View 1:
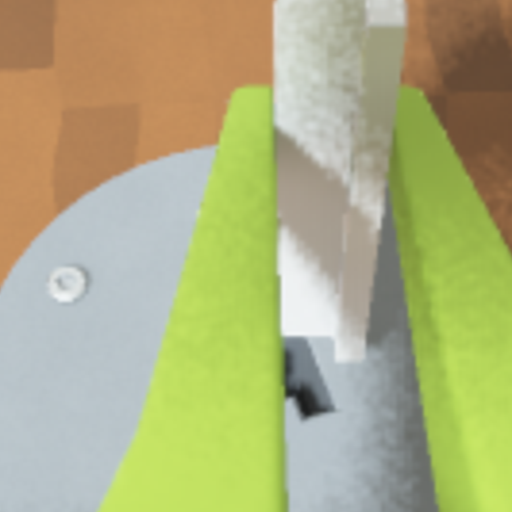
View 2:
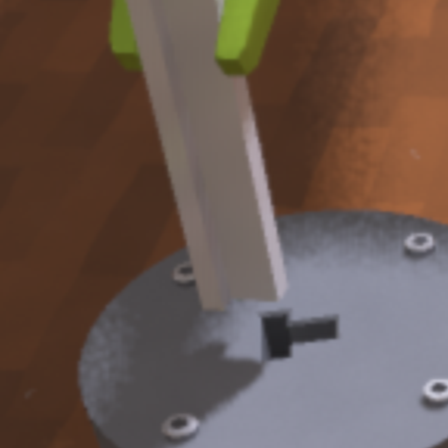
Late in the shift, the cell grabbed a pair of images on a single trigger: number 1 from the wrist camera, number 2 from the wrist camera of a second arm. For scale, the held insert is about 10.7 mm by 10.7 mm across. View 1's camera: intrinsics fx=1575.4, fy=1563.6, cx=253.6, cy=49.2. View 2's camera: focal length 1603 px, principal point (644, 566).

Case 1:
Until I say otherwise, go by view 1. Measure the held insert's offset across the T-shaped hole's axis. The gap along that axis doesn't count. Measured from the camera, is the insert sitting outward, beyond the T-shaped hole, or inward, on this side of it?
Outward
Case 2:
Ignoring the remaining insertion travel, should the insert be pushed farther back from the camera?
No.
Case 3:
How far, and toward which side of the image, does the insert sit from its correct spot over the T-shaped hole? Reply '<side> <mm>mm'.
right 4.5mm
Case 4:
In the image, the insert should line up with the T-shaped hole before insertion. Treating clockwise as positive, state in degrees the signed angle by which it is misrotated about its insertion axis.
+19°
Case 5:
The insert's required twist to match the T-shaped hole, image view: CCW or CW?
CCW
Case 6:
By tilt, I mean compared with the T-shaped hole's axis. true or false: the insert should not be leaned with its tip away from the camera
true
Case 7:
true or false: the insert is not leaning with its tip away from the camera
false
